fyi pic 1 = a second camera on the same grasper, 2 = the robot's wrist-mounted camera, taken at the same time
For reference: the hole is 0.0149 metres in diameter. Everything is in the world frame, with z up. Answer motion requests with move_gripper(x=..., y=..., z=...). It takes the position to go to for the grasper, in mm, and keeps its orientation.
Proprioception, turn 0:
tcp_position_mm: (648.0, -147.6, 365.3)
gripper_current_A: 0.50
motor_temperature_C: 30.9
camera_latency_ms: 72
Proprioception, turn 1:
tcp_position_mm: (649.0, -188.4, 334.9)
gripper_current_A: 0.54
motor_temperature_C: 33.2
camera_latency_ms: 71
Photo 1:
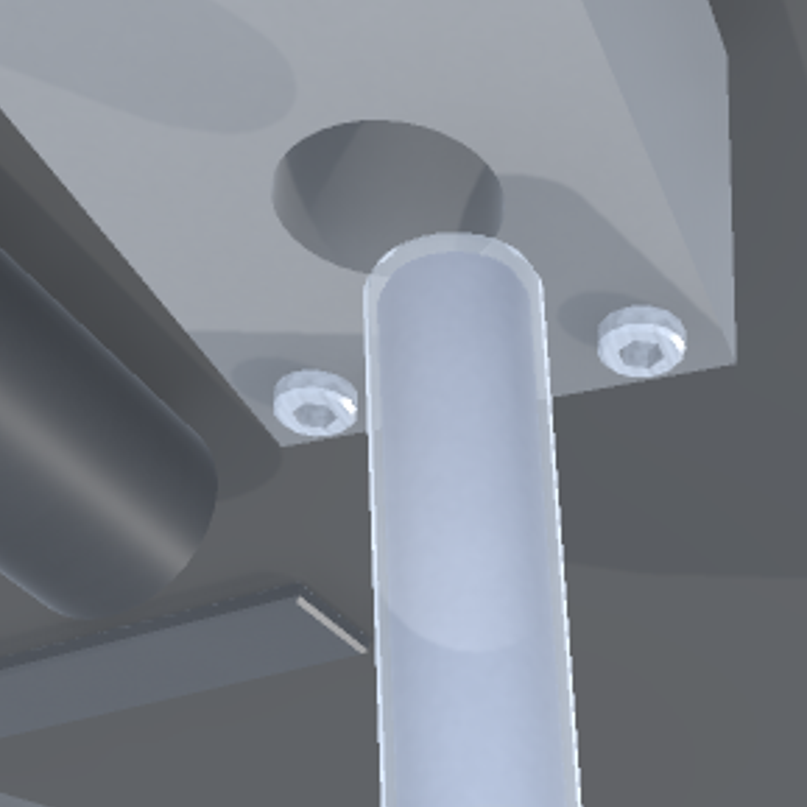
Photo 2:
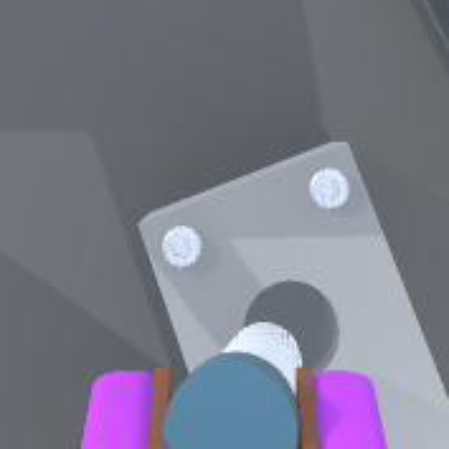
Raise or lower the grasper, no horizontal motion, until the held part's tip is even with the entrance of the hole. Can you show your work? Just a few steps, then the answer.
Now at (649.0, -188.4, 334.9)
Move by (0.0, 0.0, -8.3)
x: 649.0 + 0.0 = 649.0
y: -188.4 + 0.0 = -188.4
z: 334.9 - 8.3 = 326.6
Final answer: move_gripper(x=649.0, y=-188.4, z=326.6)
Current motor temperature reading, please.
33.2 C
